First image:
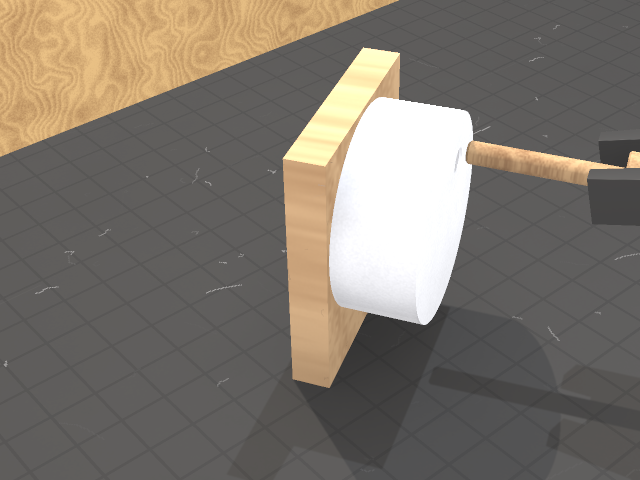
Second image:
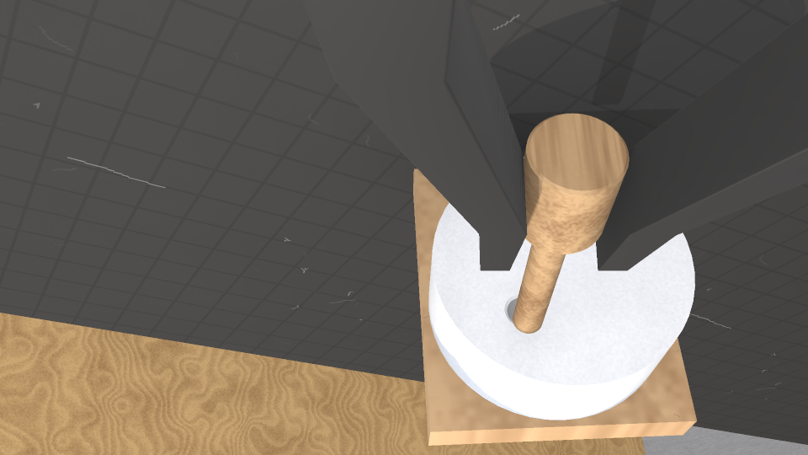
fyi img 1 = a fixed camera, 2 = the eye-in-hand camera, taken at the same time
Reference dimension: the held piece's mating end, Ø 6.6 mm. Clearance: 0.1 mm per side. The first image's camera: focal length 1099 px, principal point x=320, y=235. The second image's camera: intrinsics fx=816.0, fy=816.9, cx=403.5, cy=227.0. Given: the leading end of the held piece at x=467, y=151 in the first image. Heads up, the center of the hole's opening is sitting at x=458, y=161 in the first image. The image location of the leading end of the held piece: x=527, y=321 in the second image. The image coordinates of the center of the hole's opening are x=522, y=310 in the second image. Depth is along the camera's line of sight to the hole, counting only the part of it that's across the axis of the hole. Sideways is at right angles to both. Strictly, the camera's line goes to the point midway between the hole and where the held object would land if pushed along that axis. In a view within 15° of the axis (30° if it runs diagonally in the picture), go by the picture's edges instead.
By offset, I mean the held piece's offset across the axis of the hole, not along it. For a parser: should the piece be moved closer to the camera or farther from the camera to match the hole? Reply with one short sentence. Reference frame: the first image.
It should be moved farther from the camera.
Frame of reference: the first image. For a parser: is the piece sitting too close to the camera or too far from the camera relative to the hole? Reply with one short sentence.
It is too close to the camera.
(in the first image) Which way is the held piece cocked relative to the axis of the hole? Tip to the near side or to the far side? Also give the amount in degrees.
1° to the near side
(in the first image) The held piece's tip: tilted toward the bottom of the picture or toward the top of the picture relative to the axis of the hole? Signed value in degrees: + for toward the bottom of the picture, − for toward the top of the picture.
-1
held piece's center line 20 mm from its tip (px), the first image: x=539, y=164
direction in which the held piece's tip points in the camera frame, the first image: [-0.94, -0.20, 0.27]
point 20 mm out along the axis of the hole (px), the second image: x=535, y=268
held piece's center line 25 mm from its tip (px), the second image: x=543, y=265
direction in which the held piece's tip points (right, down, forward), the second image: [0.00, 0.53, 0.85]
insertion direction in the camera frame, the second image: [-0.01, 0.51, 0.86]
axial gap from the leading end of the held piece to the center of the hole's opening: 2 mm
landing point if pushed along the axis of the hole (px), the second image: x=525, y=325
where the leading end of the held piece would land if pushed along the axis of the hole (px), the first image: x=458, y=150
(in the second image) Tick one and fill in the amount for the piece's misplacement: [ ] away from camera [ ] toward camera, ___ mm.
Toward camera, 3 mm
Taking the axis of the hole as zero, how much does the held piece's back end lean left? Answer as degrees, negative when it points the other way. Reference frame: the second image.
1
